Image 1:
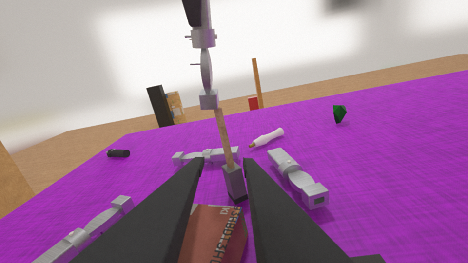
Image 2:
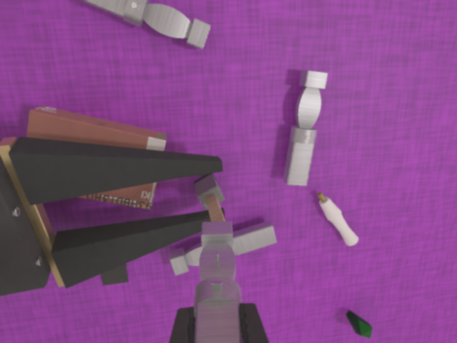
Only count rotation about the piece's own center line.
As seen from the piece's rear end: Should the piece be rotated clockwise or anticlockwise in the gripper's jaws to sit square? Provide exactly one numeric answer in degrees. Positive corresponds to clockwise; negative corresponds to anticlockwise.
0
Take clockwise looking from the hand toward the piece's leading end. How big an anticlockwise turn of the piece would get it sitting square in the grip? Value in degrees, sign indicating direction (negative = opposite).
0
